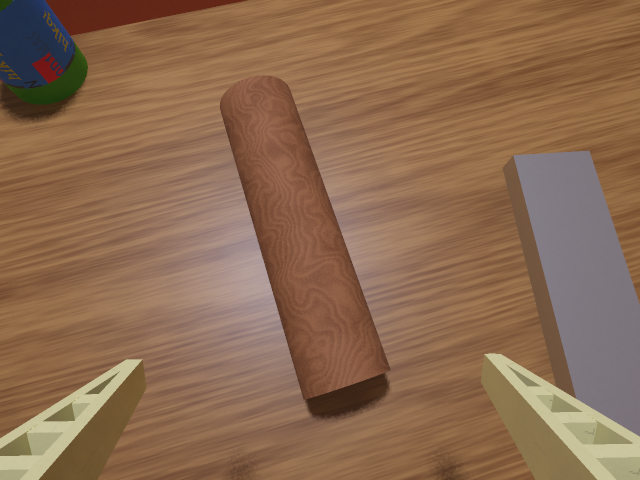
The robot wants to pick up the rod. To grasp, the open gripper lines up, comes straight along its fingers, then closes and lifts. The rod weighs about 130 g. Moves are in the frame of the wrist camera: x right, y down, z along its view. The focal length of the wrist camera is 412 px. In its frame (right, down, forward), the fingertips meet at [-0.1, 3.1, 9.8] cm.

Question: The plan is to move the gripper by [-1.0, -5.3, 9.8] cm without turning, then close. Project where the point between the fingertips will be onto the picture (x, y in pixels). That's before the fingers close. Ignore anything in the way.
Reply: [296, 193]

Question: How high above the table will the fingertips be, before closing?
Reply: 4.0 cm

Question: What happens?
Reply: It slips out of the fingers as they lift.
